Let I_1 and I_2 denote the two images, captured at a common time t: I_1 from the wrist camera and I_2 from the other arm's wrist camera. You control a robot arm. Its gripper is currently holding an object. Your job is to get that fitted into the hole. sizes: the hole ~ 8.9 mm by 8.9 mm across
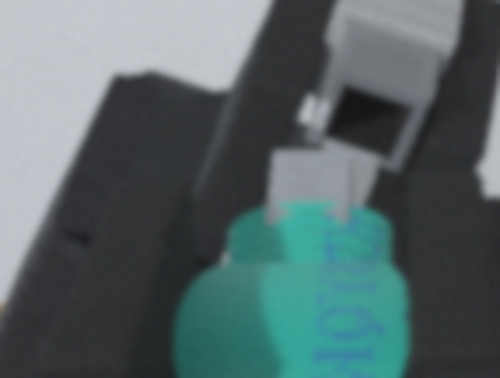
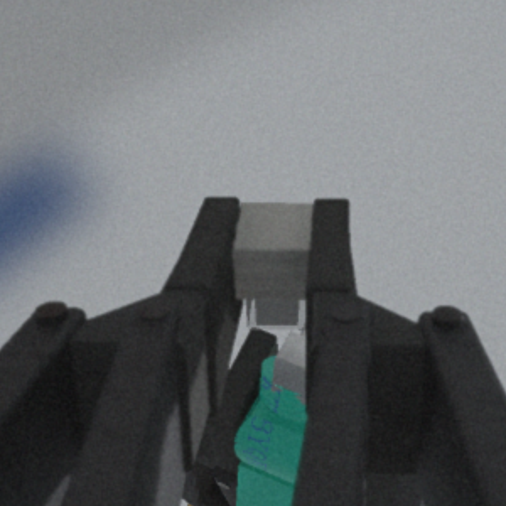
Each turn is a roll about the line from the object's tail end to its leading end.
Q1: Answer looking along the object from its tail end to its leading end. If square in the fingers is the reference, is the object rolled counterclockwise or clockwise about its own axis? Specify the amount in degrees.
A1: 0 deg

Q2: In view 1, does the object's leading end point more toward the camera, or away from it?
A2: away

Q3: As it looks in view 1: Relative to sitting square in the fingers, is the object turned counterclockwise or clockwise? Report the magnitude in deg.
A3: 0 deg
